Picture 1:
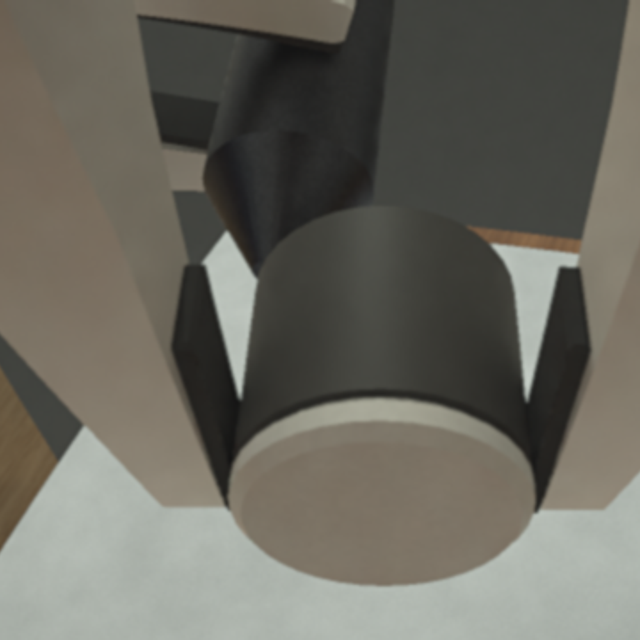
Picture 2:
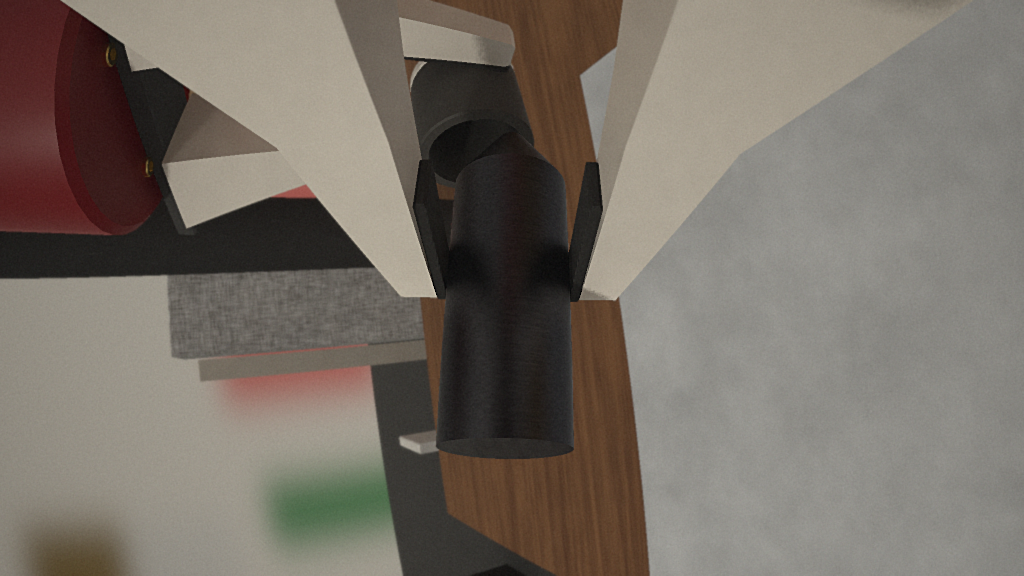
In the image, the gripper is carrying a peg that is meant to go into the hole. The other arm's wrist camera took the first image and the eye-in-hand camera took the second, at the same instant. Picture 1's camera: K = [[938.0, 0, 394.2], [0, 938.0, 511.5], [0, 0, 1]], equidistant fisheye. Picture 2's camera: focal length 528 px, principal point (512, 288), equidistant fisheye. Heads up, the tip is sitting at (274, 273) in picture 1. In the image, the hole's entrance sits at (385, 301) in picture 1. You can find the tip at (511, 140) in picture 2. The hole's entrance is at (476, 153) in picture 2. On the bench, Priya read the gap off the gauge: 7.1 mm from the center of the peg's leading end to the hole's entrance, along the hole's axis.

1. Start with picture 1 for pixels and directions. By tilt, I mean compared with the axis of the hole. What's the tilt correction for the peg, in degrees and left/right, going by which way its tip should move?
2.3° right

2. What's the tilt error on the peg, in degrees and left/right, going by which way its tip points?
2.3° left

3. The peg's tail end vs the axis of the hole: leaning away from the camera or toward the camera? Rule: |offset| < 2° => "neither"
Toward

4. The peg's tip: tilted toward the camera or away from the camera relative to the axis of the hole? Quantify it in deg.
Away, 11.2°

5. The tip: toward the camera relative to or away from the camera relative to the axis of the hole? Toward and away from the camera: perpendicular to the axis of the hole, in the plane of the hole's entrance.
Away
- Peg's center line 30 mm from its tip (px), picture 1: (308, 73)
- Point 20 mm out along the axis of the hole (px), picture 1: (387, 171)
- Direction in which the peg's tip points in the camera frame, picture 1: [-0.07, 0.94, -0.34]
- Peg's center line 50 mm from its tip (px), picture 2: (505, 413)
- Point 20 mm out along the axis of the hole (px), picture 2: (492, 232)
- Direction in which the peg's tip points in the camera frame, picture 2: [0.02, -0.90, 0.44]
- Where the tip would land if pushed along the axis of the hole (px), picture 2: (504, 114)
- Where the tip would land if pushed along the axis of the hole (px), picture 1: (267, 323)

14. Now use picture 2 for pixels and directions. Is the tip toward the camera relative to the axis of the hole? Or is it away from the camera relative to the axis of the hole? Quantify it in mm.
Toward, 9.5 mm

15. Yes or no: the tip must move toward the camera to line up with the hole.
No
